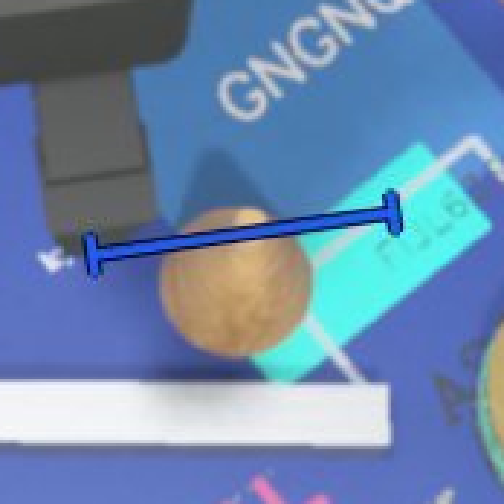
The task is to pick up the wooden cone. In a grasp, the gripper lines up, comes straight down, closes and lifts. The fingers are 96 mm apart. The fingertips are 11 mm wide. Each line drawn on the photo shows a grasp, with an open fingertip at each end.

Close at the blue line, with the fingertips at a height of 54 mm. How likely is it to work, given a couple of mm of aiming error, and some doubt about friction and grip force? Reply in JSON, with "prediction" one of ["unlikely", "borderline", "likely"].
{"prediction": "likely"}
